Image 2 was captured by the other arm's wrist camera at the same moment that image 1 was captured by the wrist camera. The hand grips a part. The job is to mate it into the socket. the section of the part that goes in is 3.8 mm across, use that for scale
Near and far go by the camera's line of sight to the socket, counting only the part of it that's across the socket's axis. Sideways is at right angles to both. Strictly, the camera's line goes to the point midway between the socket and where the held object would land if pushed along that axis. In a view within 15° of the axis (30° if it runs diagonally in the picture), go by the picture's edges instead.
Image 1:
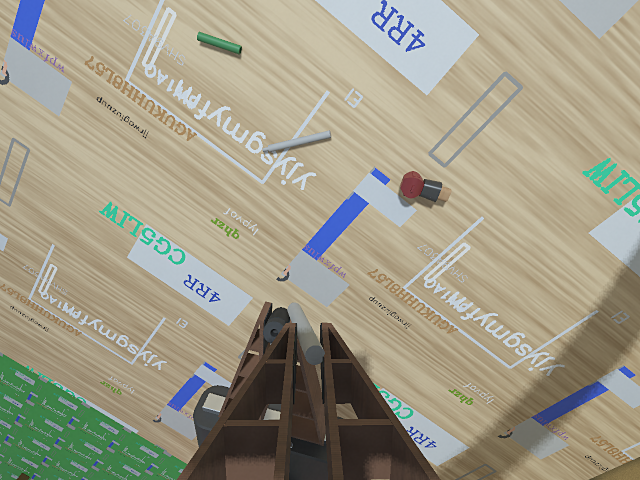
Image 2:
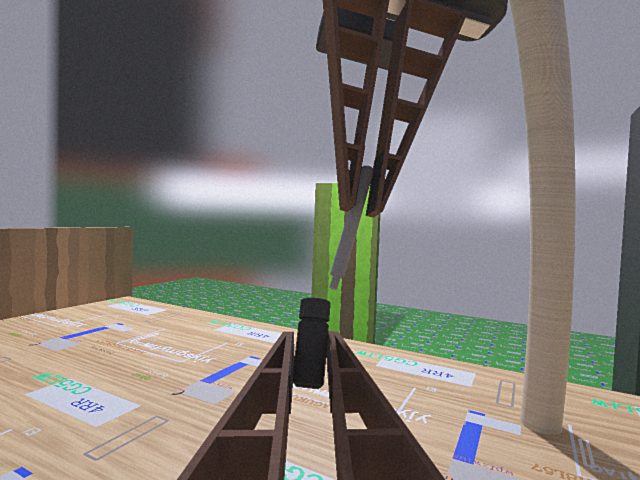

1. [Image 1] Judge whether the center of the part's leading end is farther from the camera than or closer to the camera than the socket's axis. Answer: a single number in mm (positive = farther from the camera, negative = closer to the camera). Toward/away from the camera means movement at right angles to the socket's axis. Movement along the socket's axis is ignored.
-20.5
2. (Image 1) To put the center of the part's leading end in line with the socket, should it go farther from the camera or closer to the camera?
Farther
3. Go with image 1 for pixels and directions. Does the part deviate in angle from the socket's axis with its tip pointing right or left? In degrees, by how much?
11 deg left
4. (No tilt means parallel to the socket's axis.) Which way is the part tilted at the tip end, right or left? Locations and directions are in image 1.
Left
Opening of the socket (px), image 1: (274, 333)
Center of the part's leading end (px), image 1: (292, 306)
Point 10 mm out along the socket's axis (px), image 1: (271, 339)
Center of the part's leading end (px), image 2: (333, 288)
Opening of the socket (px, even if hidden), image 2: (315, 300)
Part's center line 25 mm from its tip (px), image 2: (346, 241)
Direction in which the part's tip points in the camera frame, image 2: [-0.29, 0.88, -0.39]
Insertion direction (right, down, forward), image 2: [-0.09, 0.92, -0.37]
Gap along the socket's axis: 10.6 mm
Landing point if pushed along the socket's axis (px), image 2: (331, 311)
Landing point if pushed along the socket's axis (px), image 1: (294, 301)
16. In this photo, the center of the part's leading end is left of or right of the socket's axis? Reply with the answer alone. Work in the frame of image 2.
Right
